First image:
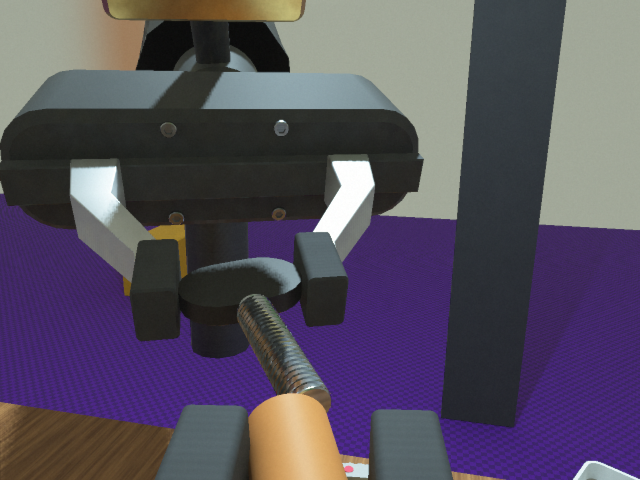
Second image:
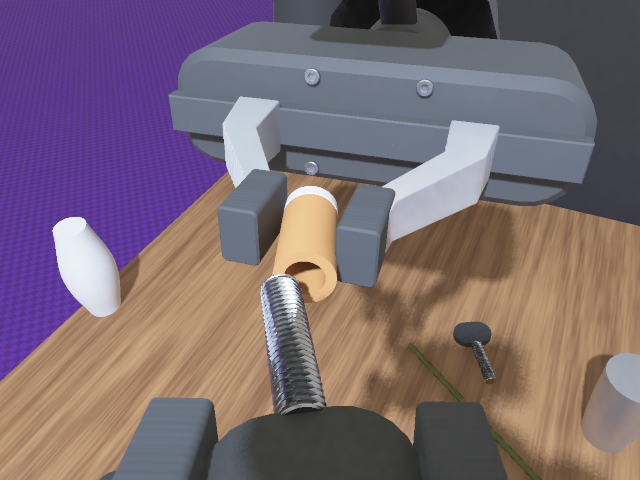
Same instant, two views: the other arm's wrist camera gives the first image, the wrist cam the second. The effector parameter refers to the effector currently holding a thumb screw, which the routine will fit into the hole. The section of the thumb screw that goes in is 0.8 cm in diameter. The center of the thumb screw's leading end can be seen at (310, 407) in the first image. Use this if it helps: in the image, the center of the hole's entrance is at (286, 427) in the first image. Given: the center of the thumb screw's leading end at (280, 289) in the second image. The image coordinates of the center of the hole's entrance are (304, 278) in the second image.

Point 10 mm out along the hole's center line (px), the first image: (277, 386)
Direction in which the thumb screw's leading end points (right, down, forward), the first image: [0.40, 0.38, -0.83]
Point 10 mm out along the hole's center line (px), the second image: (301, 311)
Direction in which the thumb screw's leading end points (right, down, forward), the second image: [-0.16, -0.53, 0.84]
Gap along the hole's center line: 3.6 mm
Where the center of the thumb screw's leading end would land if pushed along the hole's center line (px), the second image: (282, 277)
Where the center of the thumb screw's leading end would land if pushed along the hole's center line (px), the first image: (315, 423)
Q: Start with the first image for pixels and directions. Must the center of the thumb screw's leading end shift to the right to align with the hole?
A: No
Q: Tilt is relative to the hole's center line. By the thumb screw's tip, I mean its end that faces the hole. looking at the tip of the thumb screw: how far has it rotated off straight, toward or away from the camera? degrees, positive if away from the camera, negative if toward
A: +3°
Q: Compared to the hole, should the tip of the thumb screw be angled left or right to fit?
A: Left.
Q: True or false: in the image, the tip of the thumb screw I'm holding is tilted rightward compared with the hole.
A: True
